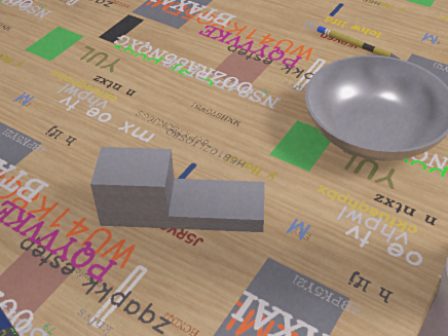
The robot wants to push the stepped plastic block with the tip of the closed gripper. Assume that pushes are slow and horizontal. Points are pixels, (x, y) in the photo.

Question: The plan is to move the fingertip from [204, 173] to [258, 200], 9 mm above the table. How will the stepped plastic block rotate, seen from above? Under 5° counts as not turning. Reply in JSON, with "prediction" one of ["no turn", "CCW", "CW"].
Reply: {"prediction": "CW"}
